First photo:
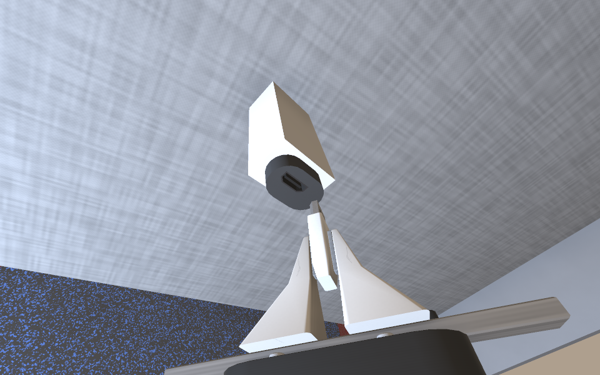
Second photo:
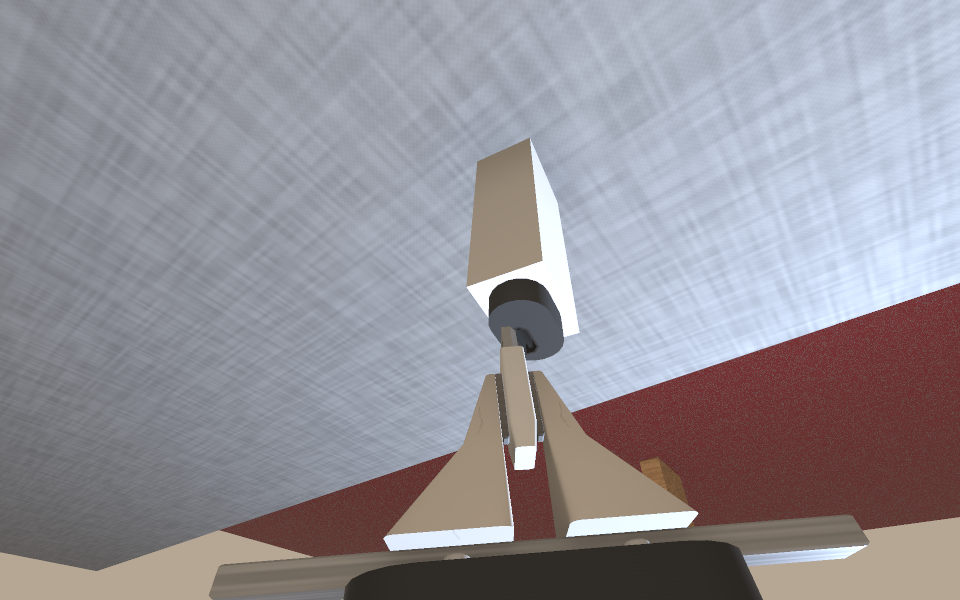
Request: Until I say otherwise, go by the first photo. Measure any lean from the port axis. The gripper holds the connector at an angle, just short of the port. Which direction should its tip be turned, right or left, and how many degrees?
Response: Left, 5 degrees
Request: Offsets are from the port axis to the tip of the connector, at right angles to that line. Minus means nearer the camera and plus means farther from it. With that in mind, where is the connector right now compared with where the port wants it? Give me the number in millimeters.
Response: +12 mm
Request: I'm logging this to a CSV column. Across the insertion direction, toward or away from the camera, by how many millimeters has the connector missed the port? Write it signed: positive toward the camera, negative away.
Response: -12
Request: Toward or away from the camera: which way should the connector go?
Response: Toward the camera
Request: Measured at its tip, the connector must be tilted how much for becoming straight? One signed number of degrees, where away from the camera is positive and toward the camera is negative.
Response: +3°
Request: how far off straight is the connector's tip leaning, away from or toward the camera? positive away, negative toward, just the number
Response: -3°
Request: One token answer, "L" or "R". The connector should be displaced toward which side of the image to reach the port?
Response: L
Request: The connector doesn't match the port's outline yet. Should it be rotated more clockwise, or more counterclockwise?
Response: It should be rotated more counterclockwise.
